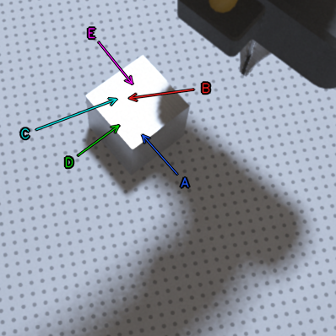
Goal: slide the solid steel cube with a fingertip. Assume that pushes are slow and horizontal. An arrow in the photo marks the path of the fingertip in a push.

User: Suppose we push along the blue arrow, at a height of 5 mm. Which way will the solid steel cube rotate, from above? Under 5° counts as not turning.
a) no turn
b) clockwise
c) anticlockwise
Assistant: a
